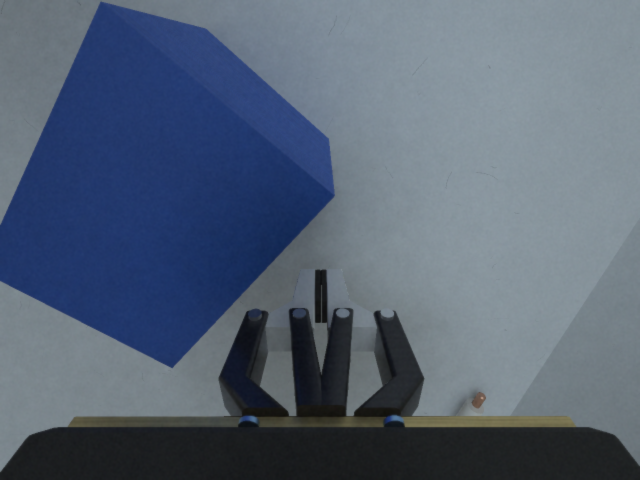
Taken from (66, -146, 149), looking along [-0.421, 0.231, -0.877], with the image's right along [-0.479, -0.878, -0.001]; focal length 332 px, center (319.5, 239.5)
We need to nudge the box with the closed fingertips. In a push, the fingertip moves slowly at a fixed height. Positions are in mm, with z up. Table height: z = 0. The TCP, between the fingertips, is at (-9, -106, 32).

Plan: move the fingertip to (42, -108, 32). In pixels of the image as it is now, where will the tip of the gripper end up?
(261, 178)

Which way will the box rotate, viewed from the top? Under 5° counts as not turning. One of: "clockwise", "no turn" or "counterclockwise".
counterclockwise
